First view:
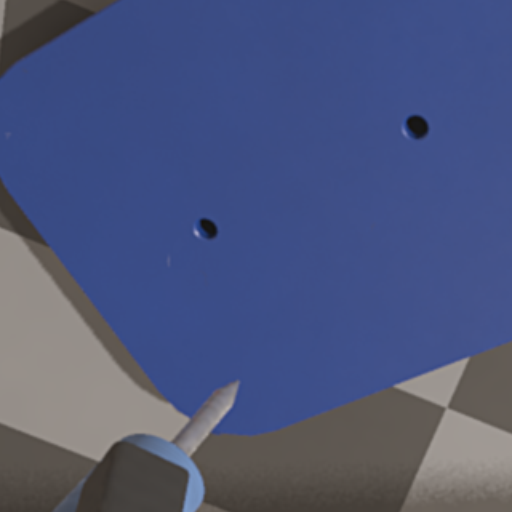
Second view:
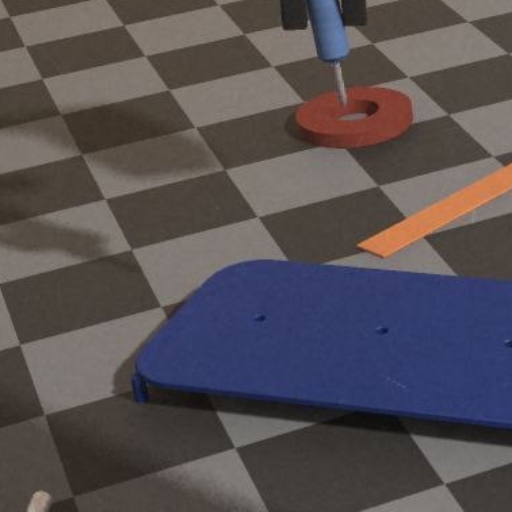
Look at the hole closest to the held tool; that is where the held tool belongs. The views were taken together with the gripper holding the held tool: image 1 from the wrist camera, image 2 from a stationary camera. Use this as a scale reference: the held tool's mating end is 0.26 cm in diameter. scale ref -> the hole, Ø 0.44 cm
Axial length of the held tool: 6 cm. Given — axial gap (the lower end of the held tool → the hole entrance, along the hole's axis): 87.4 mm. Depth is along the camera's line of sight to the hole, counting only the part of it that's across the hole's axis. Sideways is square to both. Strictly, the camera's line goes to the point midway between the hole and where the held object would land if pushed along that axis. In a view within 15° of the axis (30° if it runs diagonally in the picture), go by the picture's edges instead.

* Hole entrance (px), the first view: (415, 127)
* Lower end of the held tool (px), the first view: (237, 381)
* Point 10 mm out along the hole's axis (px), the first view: (404, 148)
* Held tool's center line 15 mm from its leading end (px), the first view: (178, 451)
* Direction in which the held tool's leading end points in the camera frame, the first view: [0.29, -0.55, 0.78]
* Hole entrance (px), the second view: (381, 330)
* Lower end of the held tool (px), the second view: (344, 108)
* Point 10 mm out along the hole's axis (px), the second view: (378, 306)
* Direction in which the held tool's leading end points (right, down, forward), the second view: [0.16, 0.93, 0.32]
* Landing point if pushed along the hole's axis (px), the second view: (373, 326)
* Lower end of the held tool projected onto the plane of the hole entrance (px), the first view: (391, 127)
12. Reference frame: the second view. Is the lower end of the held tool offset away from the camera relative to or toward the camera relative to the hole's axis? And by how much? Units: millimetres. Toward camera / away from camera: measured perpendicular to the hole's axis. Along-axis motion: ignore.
Away, 3.5 mm
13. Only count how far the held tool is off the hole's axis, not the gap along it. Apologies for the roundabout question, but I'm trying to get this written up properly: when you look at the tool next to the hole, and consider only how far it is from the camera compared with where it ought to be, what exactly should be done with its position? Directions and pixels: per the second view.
Move it closer to the camera
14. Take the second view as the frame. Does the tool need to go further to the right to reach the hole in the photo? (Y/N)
Y
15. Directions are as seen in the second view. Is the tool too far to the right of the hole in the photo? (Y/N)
N
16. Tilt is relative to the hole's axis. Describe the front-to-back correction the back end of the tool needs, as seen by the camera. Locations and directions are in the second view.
Leaning toward the camera
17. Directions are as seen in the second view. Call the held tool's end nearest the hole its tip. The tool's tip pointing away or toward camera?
toward
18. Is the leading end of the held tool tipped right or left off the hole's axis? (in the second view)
Right
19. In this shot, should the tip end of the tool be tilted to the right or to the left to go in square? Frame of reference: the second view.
It should be tilted to the left.
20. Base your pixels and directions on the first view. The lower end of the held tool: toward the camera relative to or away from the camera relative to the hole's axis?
Away
